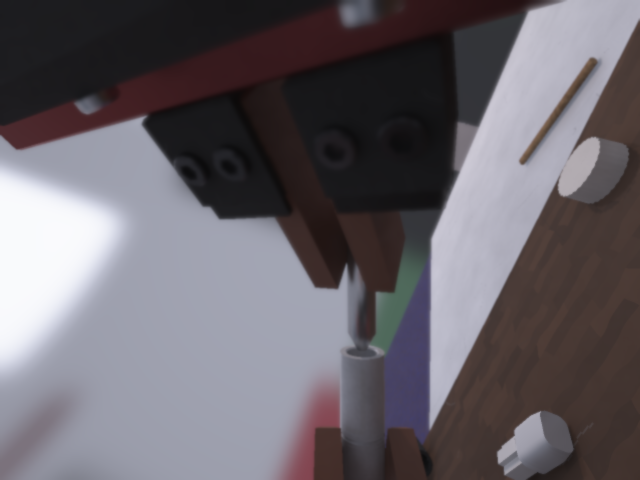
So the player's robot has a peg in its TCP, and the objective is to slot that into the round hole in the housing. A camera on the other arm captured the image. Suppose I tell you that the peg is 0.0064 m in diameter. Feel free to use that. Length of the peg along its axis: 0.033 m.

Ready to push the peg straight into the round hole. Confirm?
Yes. It's lined up and straight, so push it straight in.
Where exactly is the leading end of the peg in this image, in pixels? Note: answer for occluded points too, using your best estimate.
(361, 349)
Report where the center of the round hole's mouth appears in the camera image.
(362, 351)
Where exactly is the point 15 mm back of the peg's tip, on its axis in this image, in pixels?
(361, 281)
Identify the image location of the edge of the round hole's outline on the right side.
(377, 352)
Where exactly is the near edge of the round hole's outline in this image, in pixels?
(362, 356)
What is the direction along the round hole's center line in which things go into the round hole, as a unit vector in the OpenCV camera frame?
[0.00, 1.00, -0.01]
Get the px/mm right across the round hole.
4.6
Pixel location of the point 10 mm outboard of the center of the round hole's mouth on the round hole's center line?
(361, 306)
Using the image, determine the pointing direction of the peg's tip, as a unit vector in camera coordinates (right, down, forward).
[0.00, 1.00, -0.01]
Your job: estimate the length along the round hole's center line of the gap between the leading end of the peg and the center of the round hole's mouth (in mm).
0 mm
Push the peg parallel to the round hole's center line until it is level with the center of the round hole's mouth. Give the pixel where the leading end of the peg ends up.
(361, 351)
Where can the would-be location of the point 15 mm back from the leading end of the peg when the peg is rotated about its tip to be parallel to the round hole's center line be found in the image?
(361, 281)
